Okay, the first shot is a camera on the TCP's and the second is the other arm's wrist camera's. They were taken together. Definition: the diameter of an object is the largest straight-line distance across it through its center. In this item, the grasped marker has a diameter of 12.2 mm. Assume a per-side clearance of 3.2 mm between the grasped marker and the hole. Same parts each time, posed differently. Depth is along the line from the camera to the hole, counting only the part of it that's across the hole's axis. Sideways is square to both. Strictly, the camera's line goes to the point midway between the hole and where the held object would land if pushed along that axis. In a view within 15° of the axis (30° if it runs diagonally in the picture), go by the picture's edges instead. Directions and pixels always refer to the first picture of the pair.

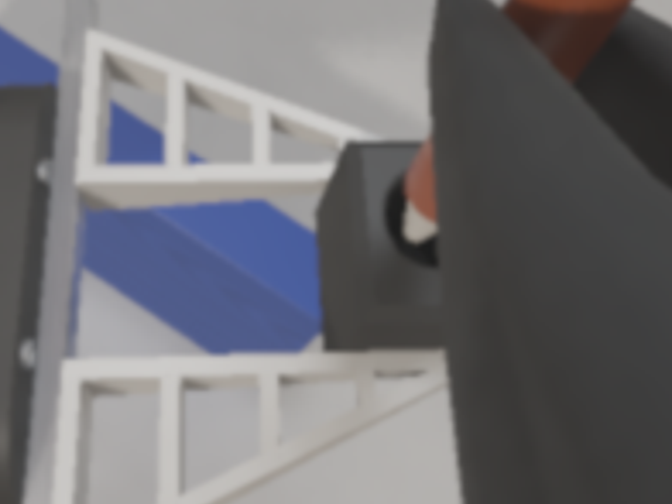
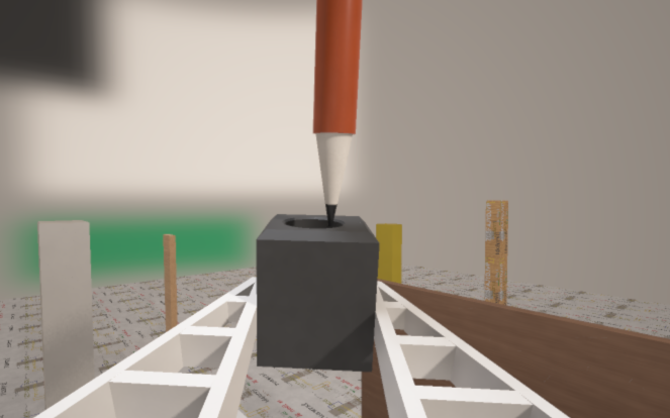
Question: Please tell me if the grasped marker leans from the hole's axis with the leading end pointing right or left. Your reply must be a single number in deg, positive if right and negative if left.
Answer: 0.3
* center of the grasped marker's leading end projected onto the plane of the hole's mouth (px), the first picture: (406, 243)
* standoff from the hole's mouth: 0.2 mm

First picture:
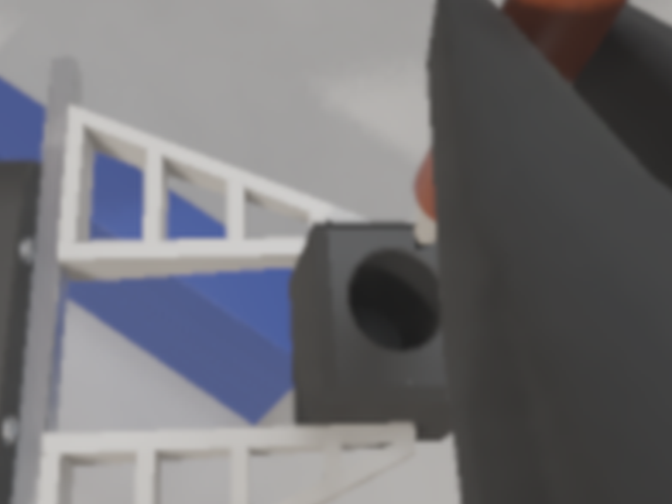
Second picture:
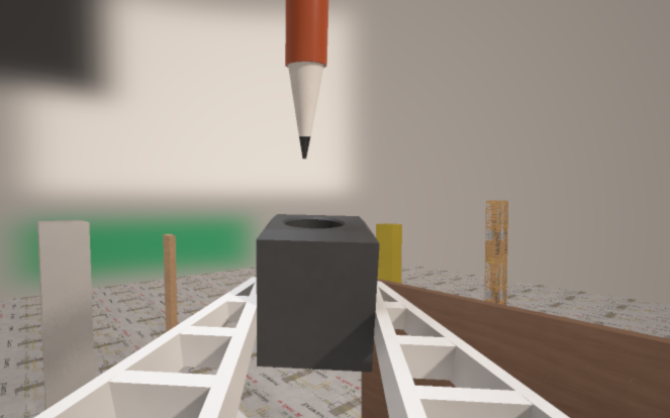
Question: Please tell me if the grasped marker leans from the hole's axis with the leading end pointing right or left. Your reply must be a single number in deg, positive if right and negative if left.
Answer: 1.5
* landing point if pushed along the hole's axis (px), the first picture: (395, 280)
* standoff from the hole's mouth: 19.7 mm

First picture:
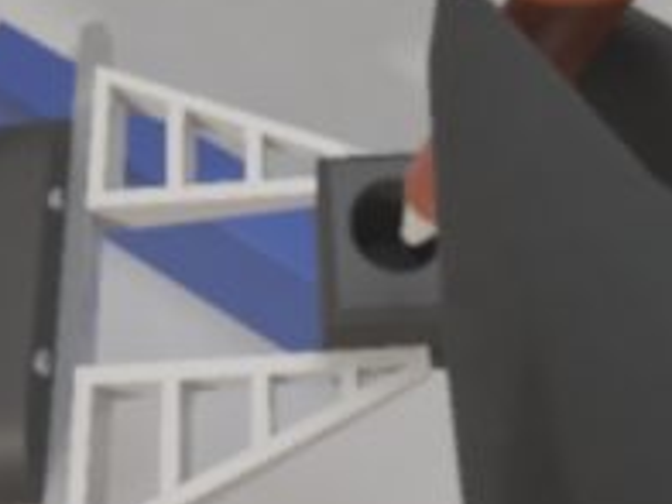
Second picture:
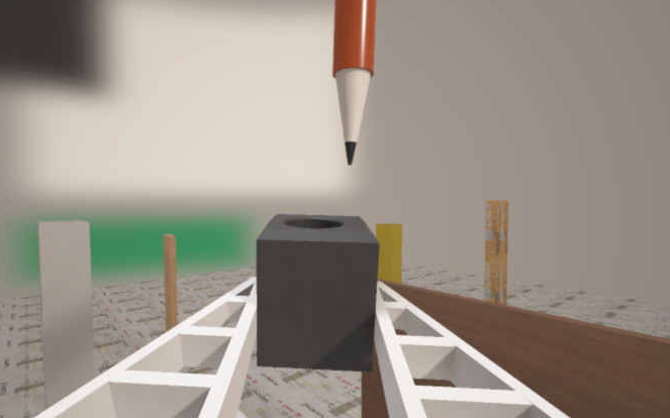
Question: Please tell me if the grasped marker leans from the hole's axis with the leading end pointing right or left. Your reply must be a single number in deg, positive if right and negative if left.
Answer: -7.6
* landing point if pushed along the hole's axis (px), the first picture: (397, 277)
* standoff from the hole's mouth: 18.1 mm

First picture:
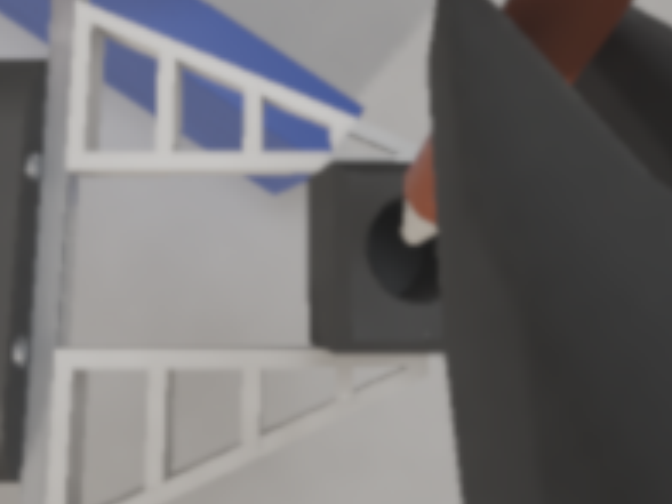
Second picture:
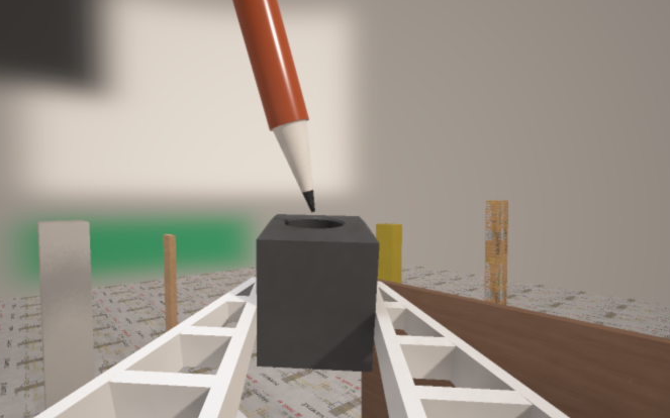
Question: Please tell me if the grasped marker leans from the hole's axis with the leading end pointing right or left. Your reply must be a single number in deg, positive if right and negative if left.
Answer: -1.5
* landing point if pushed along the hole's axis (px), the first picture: (400, 246)
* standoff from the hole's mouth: 3.8 mm

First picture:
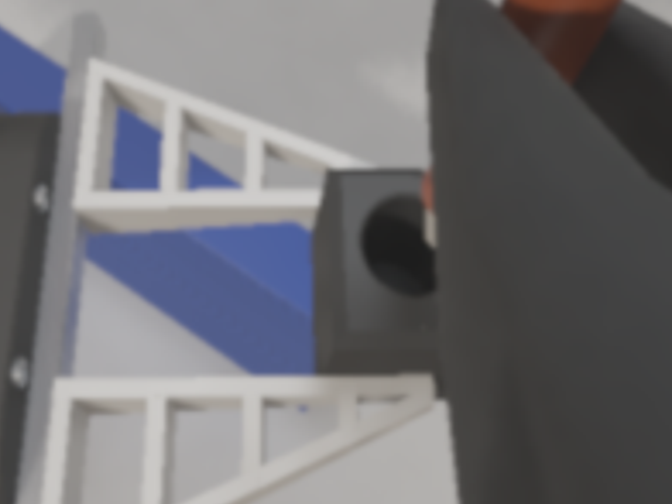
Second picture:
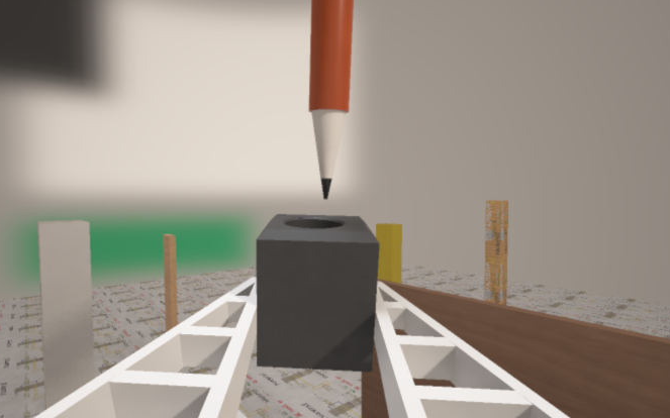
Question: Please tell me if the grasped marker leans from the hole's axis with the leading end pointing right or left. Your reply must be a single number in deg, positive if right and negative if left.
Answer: -0.4
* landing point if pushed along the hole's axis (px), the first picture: (423, 262)
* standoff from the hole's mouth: 7.2 mm
